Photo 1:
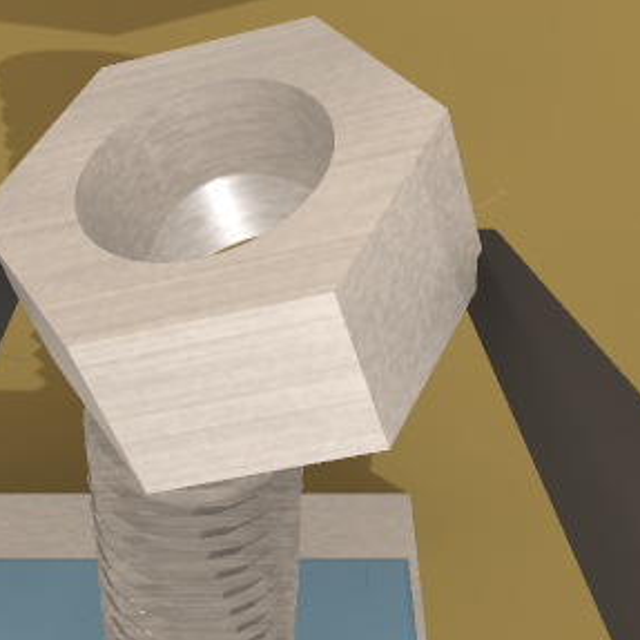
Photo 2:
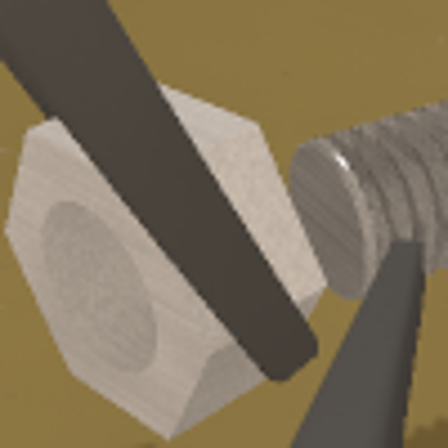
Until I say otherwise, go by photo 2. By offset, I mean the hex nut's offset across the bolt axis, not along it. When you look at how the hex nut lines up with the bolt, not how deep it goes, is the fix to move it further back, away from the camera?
No

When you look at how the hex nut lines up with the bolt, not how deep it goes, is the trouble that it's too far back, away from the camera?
Yes

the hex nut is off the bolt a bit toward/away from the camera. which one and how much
away, 5 mm

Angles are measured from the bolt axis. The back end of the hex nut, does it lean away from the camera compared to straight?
No

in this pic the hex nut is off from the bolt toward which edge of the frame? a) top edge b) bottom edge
a

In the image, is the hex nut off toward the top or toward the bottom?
Top

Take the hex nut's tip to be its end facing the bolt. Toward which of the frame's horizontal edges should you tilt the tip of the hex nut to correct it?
Toward the bottom edge

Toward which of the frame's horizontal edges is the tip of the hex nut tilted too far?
Toward the top edge
